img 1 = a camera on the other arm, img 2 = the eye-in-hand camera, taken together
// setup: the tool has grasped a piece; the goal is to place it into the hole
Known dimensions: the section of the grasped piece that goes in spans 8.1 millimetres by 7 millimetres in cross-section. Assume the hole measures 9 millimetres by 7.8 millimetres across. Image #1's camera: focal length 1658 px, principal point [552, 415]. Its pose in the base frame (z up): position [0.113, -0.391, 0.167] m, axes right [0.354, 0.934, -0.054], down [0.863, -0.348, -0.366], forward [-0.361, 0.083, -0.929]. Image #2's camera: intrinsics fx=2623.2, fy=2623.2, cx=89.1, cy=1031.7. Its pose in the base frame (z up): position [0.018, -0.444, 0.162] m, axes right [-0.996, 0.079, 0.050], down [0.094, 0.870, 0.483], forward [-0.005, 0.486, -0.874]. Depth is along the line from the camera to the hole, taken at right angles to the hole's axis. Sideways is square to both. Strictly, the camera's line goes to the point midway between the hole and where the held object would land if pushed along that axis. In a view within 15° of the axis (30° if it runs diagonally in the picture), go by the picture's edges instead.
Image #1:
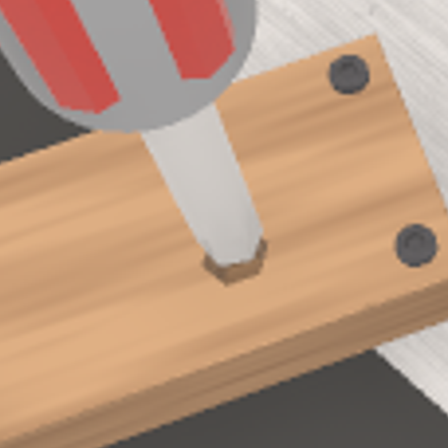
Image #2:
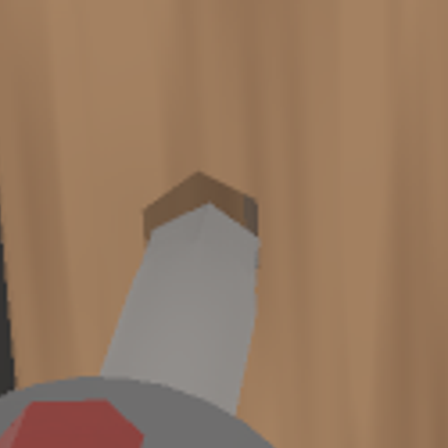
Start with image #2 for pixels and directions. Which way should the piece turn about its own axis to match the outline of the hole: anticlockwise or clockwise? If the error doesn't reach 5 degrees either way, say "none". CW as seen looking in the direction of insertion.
Anticlockwise

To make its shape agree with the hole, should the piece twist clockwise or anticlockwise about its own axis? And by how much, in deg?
8 degrees anticlockwise
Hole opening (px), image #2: [201, 238]
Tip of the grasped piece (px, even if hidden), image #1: [231, 238]
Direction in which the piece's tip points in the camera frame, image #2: [0.11, -0.52, 0.85]
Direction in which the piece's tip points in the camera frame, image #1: [-0.04, 0.23, 0.97]

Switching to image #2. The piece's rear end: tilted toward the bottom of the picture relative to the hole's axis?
Yes

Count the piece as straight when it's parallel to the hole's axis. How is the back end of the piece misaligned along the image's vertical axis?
Tilted down
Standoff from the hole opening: 4.5 mm
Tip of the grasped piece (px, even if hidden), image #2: [204, 263]
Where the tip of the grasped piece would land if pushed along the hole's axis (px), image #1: [239, 254]
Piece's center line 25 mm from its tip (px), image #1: [197, 162]
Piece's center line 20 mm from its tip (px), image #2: [178, 354]
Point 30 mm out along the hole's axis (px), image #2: [247, 352]

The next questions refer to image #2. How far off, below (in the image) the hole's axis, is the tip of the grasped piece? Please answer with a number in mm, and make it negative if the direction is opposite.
0.6

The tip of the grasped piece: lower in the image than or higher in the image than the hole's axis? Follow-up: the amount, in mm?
0.6 mm lower
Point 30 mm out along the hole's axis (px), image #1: [172, 130]
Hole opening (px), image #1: [235, 254]

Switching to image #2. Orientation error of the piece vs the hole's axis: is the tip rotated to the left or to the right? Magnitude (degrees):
9 degrees right

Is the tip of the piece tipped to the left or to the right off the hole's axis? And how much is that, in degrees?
9 degrees right
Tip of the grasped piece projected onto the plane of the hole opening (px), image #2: [198, 247]

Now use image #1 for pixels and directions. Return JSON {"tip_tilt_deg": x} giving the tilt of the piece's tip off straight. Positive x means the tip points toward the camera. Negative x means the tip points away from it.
{"tip_tilt_deg": -10}

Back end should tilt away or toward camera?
away
